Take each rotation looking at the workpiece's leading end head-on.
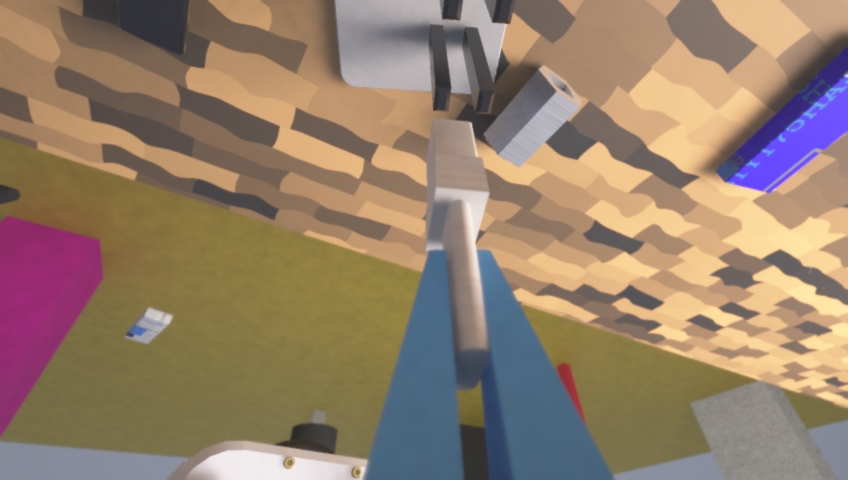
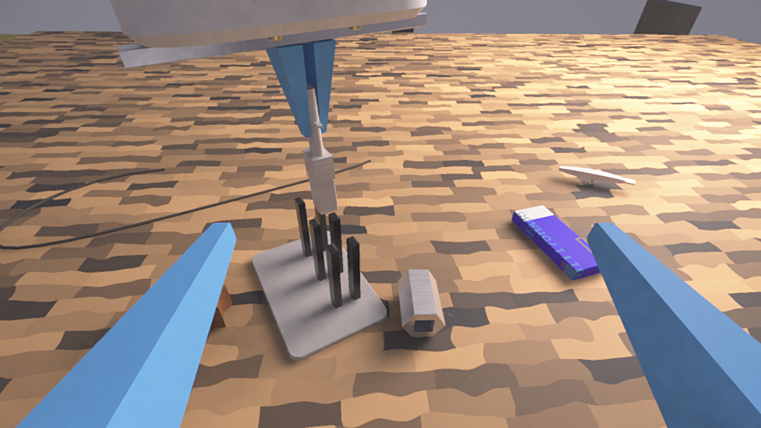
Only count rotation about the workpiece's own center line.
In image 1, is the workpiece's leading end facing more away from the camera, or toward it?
away
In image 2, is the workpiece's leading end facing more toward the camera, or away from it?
away
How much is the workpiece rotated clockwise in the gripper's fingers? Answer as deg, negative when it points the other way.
-6.6
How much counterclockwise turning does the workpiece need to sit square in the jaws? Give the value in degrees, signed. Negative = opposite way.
-6.6
